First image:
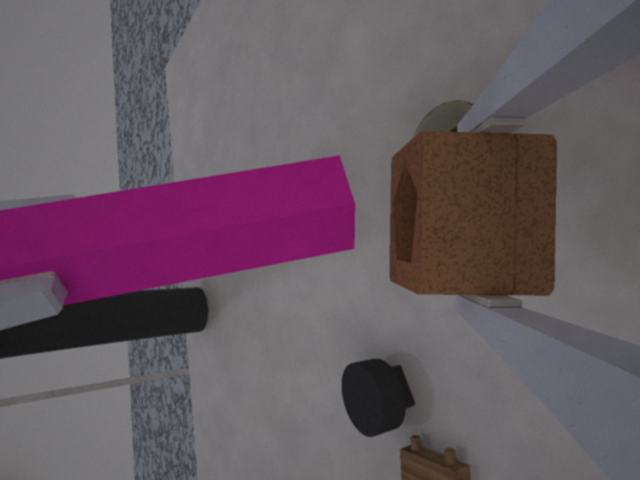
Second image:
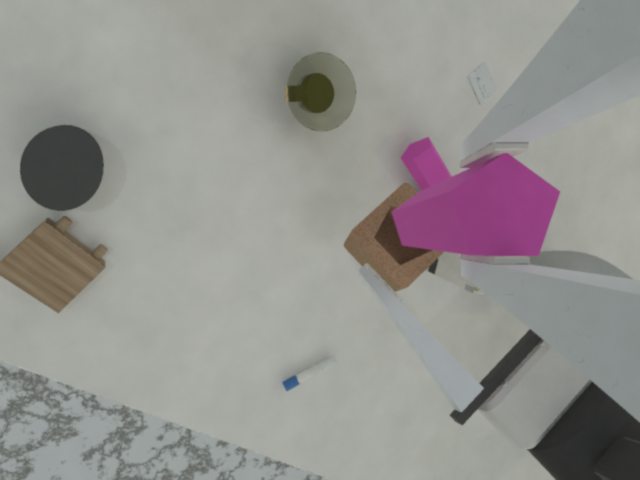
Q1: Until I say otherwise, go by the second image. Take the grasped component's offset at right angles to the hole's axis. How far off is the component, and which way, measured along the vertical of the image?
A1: 3.1 mm toward the top

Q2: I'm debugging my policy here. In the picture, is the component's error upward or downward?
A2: Upward

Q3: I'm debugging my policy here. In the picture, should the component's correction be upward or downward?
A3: Downward

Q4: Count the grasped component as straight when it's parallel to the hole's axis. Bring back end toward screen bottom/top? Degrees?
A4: Toward screen top, 12°

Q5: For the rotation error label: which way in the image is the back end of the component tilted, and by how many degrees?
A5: Left, 5°

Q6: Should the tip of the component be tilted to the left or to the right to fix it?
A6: The tip should be tilted to the left.

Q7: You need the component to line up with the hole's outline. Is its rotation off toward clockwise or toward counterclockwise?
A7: It's off toward clockwise.

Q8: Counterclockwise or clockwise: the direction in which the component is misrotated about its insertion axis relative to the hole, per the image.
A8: clockwise

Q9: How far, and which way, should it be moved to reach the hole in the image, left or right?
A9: 3.1 mm left
